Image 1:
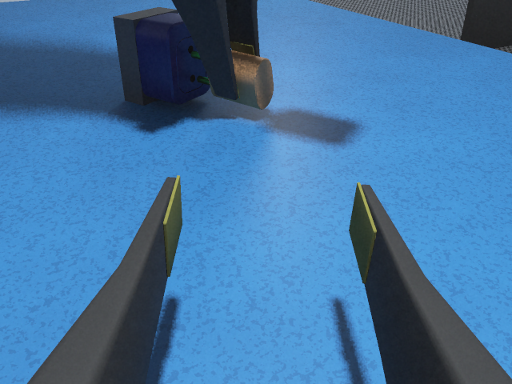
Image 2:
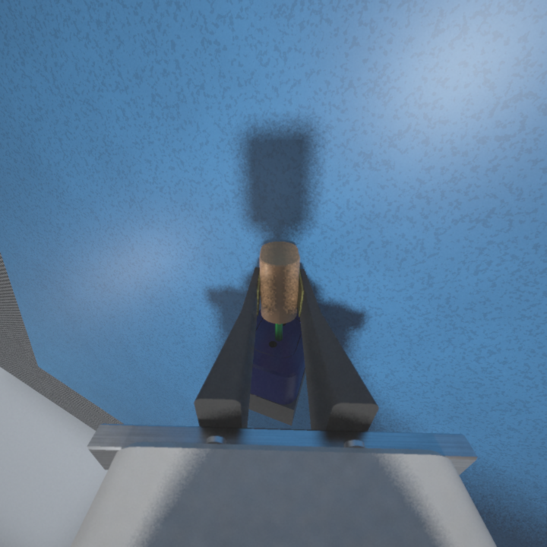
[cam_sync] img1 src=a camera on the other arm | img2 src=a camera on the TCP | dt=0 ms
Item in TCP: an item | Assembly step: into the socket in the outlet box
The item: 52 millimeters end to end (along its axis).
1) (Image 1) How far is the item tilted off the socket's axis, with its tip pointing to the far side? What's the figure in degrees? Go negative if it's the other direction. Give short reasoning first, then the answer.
If it were straight, the item would be seen about 50° from end-on
It's seen about 55° from end-on
Its back end leans 55 - 50 = 5° to the far side, so its tip points to the near side
=> -5

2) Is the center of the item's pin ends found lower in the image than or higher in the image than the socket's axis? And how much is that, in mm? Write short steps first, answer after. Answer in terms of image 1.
Tip at (195, 66), socket at (191, 64)
Gap along the axis ≈ 3.0 mm
Pushed straight in, it lands at (191, 65)
Its miss has a component of 1.6 px toward the bottom of the picture
Scale that way ≈ 1.57 px/mm
Offset = 1.6 / 1.57 = 1.0 mm
=> 1.0 mm lower

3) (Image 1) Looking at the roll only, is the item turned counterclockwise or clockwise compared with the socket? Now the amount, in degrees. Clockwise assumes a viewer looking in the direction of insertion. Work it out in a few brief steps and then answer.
Across its tip, its midline runs from (191, 51) to (199, 81)
Matched to the socket, that would run from (195, 48) to (195, 83)
So it's rolled about 19° counterclockwise
=> 19° counterclockwise

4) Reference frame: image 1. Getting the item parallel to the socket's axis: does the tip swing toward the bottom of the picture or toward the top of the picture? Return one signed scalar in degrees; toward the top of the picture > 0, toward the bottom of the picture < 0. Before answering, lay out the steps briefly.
Tip at (195, 66)
50 mm back along its center line: (261, 84)
If it were straight, that would be at (259, 80)
The difference has a component of 3.3 px toward the bottom of the picture
At about 1.7 px/mm, that's 3.3 / 1.7 = 1.9 mm
Its back end leans asin(1.9 / 50) = 2° that way, so its tip points toward the top of the picture
=> -2

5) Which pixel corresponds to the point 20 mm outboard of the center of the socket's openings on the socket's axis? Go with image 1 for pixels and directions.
(215, 69)

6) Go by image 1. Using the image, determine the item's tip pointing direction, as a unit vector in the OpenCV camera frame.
[-0.86, -0.32, 0.41]

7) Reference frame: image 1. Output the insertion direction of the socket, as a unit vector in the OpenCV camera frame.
[-0.83, -0.29, 0.49]

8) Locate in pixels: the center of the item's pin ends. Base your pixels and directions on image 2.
(278, 328)

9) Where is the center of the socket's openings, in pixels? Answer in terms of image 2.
(277, 333)

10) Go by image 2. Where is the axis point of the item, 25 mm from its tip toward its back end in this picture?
(278, 295)

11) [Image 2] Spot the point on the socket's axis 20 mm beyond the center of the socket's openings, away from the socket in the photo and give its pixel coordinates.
(279, 309)

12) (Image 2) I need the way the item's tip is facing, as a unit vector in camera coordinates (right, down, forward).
[0.00, 0.88, 0.47]

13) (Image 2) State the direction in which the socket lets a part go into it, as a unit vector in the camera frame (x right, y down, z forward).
[-0.03, 0.84, 0.54]

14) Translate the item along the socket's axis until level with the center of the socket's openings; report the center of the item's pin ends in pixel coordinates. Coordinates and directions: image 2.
(278, 332)
